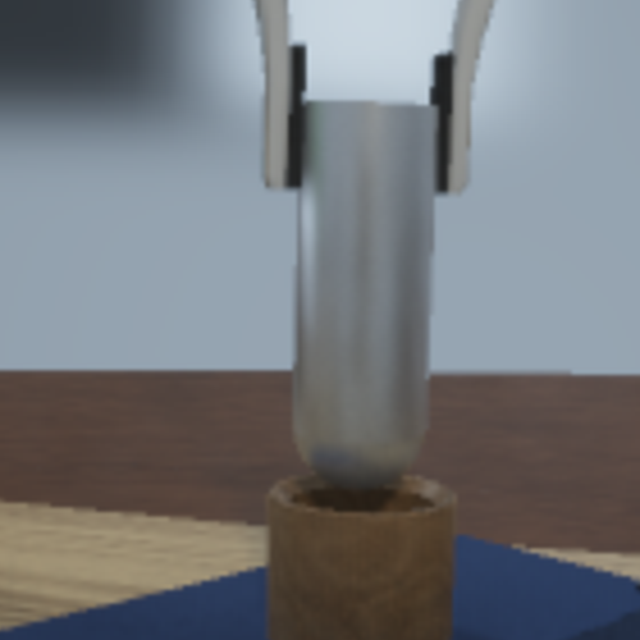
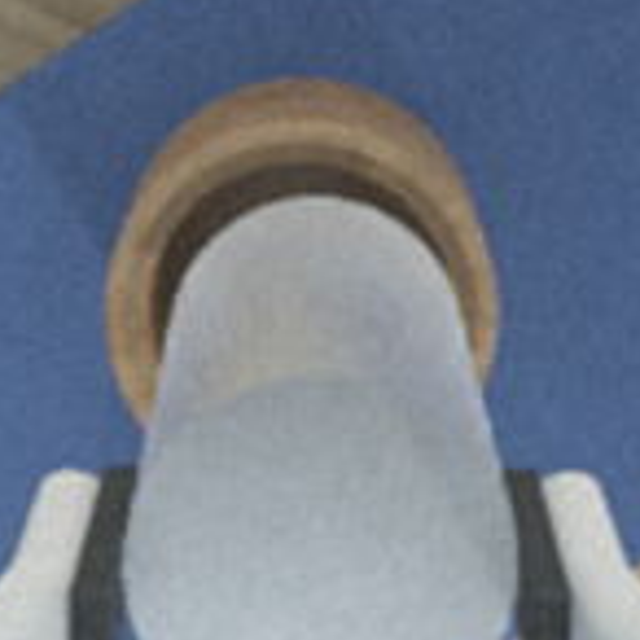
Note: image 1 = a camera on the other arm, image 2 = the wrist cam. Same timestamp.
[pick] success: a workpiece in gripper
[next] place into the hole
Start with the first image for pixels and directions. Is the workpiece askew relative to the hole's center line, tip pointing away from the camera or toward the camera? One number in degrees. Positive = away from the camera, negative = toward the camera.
0.1
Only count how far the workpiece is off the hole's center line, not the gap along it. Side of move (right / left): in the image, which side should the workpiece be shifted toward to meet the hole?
Right
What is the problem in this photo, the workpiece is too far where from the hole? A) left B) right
A
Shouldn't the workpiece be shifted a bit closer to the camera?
No
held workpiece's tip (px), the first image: (358, 488)
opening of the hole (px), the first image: (363, 492)
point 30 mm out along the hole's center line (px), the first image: (368, 318)
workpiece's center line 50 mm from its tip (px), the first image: (366, 194)
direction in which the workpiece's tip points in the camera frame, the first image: [-0.04, 0.98, 0.17]
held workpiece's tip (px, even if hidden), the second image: (315, 310)
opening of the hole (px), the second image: (301, 319)
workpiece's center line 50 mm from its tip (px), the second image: (319, 491)
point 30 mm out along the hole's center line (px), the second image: (298, 416)
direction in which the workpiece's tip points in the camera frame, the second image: [-0.01, -0.26, 0.96]
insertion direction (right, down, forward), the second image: [0.00, -0.26, 0.96]
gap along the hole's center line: 0.9 mm
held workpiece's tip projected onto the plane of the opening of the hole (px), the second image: (315, 308)
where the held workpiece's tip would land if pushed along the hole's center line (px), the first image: (357, 493)
